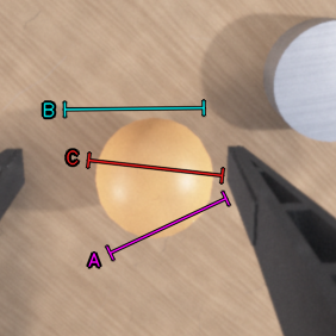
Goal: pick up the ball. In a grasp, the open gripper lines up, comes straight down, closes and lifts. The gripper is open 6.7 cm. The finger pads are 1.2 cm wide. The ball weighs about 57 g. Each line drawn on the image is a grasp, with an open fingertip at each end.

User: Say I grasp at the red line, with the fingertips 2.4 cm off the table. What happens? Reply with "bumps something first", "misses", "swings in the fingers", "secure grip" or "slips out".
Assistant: secure grip
